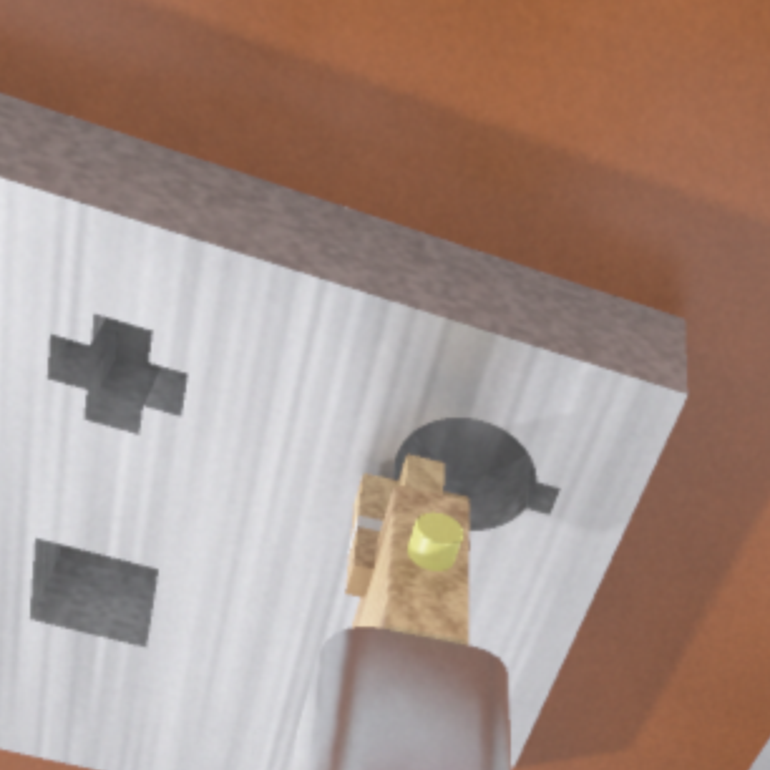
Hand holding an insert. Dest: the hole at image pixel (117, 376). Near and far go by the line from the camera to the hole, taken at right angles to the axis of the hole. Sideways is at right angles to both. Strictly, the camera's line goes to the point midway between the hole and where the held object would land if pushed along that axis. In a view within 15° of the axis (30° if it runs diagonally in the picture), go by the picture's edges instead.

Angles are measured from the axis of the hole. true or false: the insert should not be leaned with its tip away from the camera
true

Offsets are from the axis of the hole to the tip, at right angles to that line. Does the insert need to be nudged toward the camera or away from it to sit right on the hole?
Toward it

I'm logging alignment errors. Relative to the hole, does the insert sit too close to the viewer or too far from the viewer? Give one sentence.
It sits too far from the viewer.

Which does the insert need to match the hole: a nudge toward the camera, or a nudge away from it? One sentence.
It needs a nudge toward the camera.

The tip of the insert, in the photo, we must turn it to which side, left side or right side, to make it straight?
right

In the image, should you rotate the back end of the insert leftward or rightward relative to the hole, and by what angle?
Leftward, 5°

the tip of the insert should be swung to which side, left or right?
right

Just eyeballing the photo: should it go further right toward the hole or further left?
It should go further left.

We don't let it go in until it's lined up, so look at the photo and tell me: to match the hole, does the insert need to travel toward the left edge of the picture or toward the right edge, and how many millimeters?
Toward the left edge, 25.3 mm
